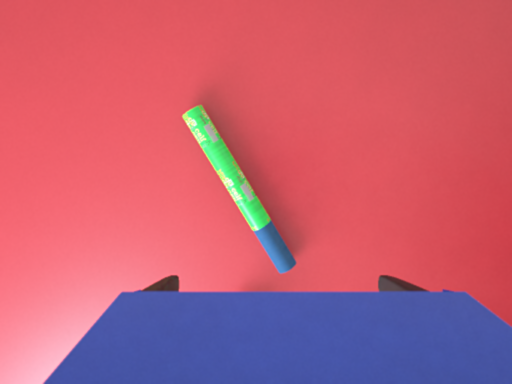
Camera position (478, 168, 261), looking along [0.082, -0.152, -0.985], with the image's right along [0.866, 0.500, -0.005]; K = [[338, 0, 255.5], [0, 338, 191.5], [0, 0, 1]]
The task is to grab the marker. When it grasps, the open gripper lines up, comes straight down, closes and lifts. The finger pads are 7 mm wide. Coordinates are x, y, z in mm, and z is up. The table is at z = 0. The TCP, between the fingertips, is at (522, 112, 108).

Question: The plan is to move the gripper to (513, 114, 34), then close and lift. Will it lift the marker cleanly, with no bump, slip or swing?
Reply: No

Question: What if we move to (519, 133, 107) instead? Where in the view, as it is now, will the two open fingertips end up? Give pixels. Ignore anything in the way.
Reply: (194, 241) and (397, 241)

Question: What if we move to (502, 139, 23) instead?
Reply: (198, 185) and (333, 185)

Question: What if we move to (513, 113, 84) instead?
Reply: (174, 252) and (349, 252)

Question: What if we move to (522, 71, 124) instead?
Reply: (130, 369) and (341, 369)
